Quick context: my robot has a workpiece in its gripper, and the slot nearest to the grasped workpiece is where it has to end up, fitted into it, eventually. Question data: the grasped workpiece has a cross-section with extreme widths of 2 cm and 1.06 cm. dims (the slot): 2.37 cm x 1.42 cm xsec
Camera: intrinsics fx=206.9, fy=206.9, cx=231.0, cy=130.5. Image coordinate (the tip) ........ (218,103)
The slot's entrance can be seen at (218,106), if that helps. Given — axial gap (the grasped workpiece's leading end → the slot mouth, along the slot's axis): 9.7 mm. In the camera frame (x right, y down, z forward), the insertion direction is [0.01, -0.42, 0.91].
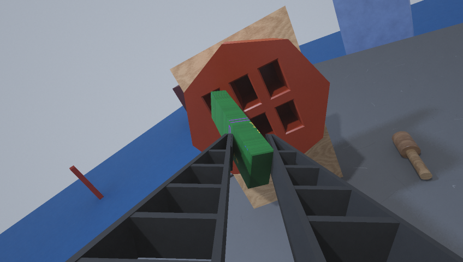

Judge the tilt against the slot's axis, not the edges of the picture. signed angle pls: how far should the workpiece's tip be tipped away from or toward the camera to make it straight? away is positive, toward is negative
+3°
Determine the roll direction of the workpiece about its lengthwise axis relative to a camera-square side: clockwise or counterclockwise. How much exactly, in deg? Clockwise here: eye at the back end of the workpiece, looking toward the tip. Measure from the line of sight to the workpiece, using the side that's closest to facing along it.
clockwise, 29°
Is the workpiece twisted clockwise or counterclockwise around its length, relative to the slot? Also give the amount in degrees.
clockwise, 27°
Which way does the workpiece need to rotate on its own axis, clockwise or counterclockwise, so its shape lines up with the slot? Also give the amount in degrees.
counterclockwise, 27°
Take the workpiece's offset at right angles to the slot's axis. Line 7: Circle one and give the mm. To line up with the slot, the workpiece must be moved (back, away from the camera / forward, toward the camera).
Back, away from the camera, 5.5 mm
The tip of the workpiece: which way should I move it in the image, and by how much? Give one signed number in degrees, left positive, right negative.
-20°
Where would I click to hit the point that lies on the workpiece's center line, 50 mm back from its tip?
(242,142)
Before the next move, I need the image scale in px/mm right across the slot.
1.3
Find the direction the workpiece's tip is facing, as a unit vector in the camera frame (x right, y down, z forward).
[-0.31, -0.51, 0.80]
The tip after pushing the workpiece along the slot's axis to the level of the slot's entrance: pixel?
(219,100)
